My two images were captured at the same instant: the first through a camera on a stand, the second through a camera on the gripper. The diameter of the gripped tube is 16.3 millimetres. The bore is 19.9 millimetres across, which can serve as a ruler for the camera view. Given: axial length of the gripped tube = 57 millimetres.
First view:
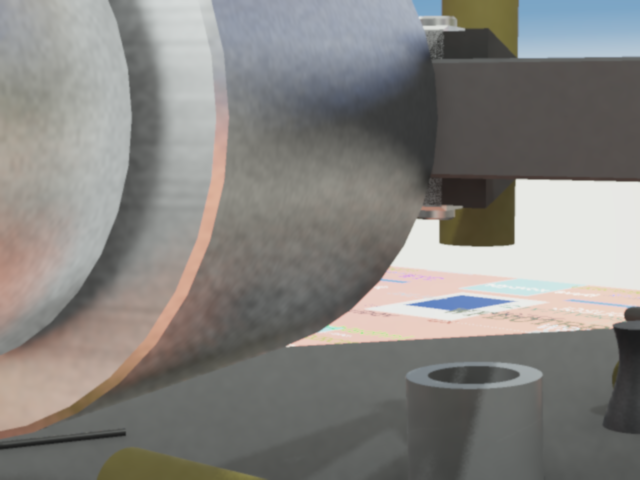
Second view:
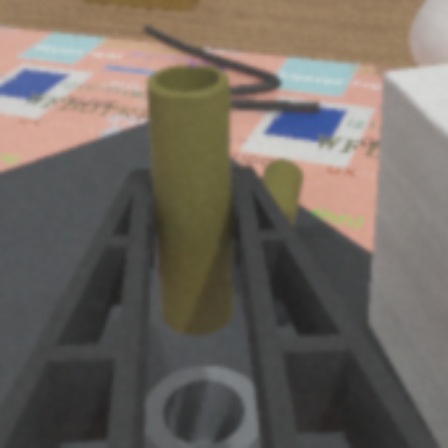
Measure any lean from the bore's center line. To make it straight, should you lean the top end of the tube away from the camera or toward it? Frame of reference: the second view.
toward
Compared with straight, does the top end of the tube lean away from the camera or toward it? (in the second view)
away
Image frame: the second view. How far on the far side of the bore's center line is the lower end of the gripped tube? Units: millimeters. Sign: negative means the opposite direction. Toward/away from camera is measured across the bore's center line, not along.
3.5
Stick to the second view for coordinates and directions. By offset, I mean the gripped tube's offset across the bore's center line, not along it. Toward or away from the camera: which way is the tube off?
Away from the camera
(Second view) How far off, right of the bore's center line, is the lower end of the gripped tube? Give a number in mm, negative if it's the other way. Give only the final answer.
0.3
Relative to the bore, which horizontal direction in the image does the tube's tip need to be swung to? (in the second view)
Right
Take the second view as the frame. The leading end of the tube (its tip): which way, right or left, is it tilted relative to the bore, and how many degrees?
Left, 1.7°
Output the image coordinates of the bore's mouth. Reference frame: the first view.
(473, 374)
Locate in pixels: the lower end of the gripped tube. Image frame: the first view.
(476, 243)
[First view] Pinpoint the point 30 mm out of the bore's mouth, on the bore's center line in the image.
(470, 236)
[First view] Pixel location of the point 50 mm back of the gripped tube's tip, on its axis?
(480, 9)
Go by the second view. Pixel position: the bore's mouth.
(203, 411)
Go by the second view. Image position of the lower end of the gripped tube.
(197, 311)
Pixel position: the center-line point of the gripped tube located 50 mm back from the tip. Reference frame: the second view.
(189, 111)
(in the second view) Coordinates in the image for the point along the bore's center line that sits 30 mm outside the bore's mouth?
(196, 315)
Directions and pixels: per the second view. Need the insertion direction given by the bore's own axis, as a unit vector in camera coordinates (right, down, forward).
[0.07, 0.88, 0.47]
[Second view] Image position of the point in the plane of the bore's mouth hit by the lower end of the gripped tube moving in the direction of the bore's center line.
(203, 399)
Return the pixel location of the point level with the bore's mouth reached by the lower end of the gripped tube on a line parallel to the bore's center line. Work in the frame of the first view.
(479, 371)
